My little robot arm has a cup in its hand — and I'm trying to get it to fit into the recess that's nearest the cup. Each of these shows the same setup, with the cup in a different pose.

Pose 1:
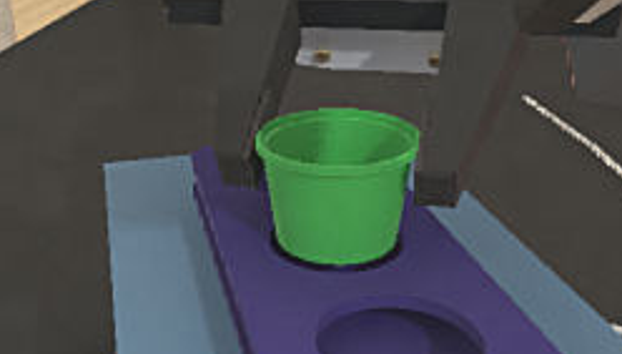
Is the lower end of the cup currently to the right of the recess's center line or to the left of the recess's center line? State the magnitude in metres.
0.000 m

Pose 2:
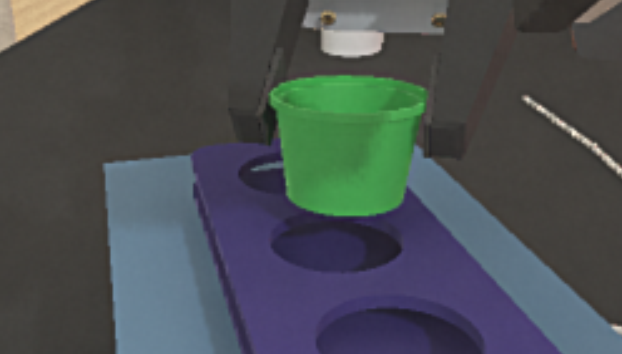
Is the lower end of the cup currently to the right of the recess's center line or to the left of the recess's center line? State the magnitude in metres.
0.002 m right

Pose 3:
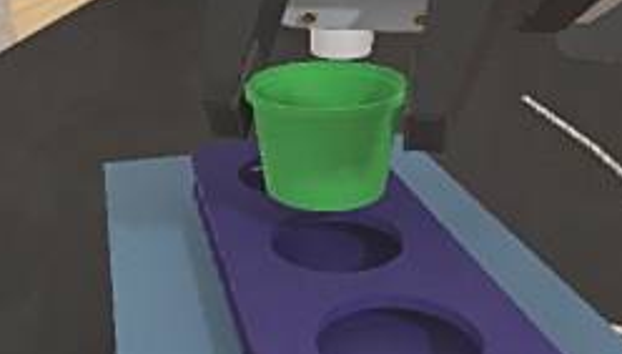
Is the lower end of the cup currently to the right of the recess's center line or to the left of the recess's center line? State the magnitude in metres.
0.003 m left

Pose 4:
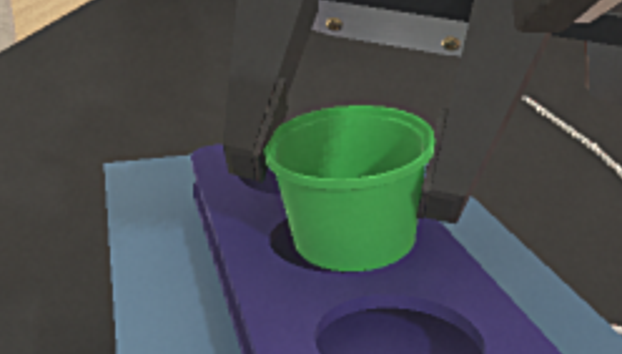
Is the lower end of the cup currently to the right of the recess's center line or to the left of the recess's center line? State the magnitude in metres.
0.005 m right

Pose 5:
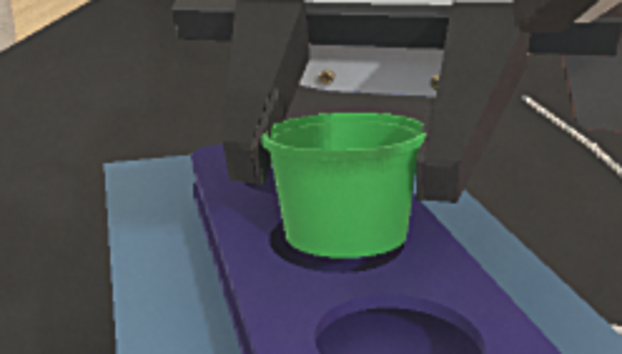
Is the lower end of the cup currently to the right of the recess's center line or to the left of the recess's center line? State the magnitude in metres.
0.002 m right

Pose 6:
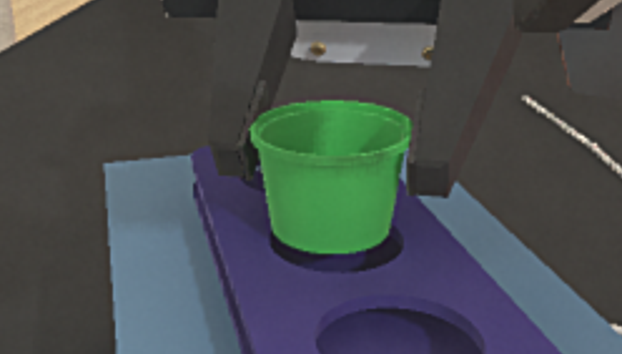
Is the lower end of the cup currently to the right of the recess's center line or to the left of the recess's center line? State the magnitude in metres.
0.001 m left
